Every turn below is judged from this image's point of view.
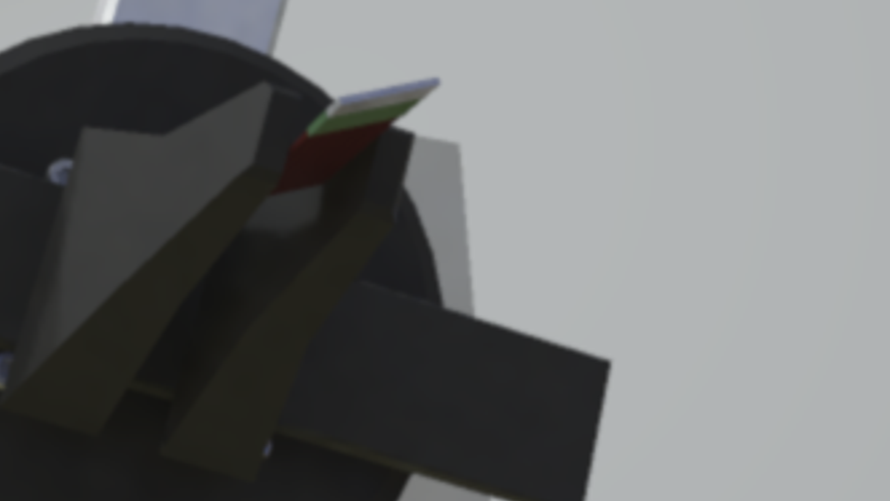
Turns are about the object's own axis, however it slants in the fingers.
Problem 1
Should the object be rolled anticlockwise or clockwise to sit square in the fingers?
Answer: Clockwise
